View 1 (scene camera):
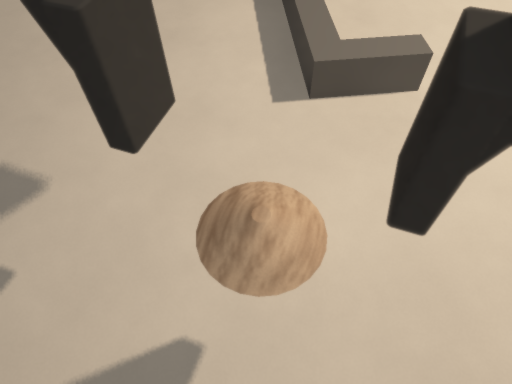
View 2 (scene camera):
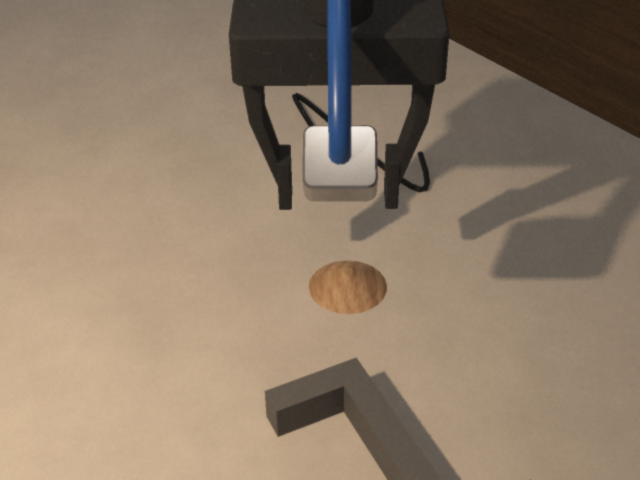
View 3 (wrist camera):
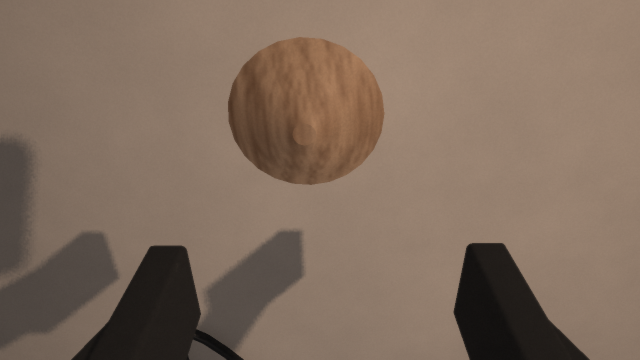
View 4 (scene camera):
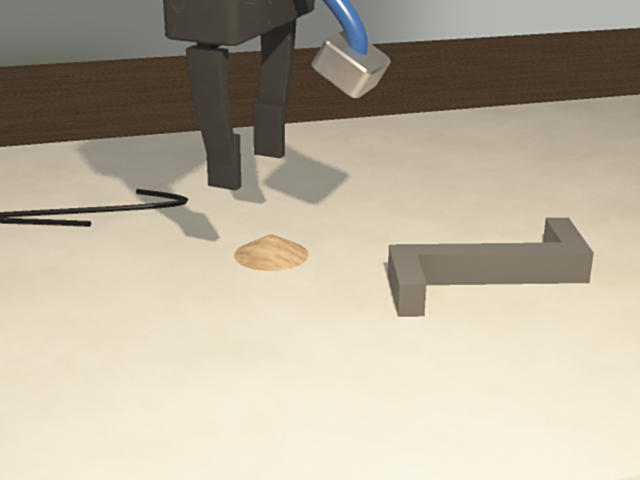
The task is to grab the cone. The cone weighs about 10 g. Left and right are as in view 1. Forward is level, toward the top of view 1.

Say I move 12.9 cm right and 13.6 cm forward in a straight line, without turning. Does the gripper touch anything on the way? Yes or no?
No
